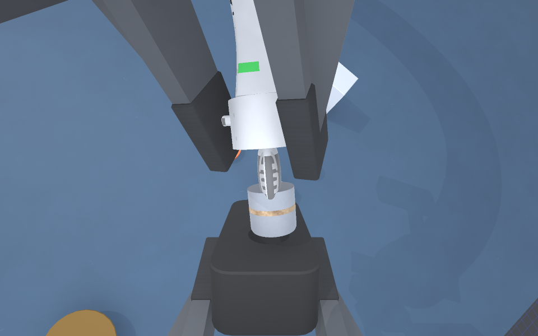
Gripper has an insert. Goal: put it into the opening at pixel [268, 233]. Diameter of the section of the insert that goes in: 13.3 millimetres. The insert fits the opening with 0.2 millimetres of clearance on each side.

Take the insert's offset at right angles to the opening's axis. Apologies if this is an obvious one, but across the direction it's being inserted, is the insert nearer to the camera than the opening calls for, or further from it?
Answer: nearer
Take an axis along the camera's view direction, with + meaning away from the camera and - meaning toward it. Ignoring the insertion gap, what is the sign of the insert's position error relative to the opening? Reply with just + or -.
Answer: -
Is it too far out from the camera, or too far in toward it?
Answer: Too far in toward the camera, 7.9 mm.
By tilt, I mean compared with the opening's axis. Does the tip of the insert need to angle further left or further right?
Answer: Further left
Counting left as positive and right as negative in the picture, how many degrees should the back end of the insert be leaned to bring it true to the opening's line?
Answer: -5°
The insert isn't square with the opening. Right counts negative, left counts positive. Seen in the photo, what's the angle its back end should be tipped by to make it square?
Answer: -5°
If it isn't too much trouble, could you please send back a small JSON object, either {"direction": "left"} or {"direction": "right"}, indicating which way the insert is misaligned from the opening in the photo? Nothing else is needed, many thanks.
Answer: {"direction": "right"}
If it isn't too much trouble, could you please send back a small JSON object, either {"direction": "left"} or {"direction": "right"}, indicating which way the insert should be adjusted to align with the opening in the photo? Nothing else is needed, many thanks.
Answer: {"direction": "left"}
